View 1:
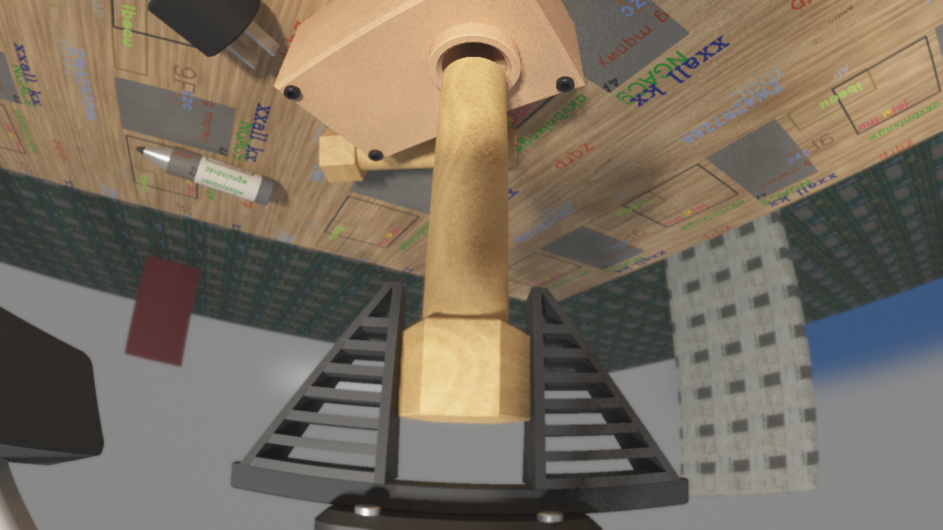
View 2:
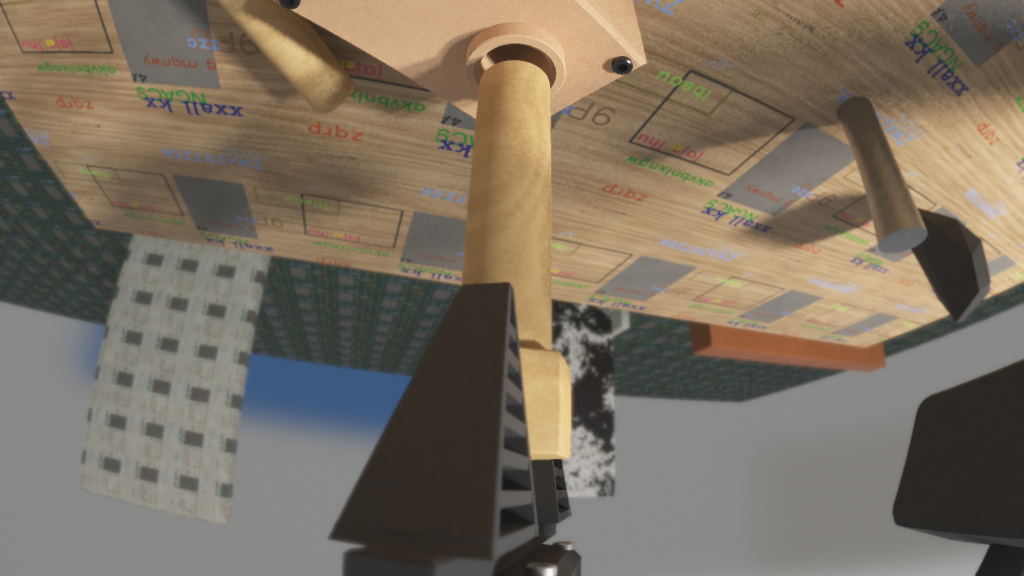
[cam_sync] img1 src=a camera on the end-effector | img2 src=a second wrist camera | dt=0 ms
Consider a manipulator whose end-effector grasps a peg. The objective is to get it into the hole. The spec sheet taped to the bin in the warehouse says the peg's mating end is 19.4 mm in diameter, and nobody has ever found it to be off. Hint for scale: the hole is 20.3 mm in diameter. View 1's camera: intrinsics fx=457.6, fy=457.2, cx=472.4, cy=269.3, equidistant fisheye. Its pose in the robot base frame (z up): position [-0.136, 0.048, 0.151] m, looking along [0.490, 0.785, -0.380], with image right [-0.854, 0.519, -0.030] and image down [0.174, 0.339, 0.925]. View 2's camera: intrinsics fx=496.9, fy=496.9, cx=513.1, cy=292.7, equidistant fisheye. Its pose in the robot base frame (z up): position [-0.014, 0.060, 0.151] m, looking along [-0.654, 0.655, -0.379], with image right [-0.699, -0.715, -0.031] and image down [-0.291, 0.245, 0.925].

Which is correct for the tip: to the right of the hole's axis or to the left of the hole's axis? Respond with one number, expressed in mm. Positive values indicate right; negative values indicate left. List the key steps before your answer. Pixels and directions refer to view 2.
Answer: Tip at (514, 85), hole at (514, 74)
Gap along the axis ≈ 4.7 mm
Pushed straight in, it lands at (515, 74)
Its miss has a component of 0.4 px right
Scale that way ≈ 3.54 px/mm
Offset = 0.4 / 3.54 = 0.1 mm
Final answer: 0.1
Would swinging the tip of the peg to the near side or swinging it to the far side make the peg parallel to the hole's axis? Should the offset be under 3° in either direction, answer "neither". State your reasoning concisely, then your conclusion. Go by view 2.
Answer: Tip at (514, 85)
50 mm back along its center line: (508, 243)
If it were straight, that would be at (508, 243)
The difference has a component of 0.3 px to the far side
At about 2.1 px/mm, that's 0.3 / 2.1 = 0.1 mm
Its back end leans asin(0.1 / 50) = 0° that way
Final answer: neither
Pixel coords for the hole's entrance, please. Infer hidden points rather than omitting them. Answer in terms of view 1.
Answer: (474, 70)
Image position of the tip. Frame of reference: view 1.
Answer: (474, 80)
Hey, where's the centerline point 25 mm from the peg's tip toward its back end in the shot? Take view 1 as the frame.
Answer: (471, 143)
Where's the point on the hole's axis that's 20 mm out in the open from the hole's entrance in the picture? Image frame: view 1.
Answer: (472, 117)
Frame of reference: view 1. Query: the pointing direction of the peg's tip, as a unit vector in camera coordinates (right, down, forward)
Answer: [0.03, -0.92, 0.38]
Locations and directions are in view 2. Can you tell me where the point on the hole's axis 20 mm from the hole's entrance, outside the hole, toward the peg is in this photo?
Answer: (512, 125)
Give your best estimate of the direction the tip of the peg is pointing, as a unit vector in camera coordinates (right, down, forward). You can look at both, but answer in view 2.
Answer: [0.03, -0.93, 0.38]
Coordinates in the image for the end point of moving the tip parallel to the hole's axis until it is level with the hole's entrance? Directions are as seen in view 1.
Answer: (474, 70)
